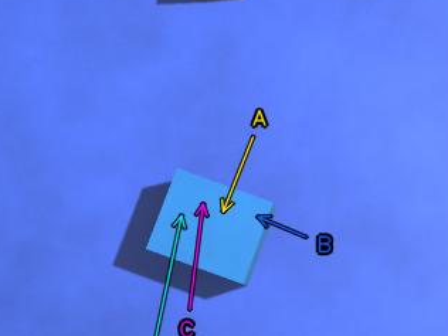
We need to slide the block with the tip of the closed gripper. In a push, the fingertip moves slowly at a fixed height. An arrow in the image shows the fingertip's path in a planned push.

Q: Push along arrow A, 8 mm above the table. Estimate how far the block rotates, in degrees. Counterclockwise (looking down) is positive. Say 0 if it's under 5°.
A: 0
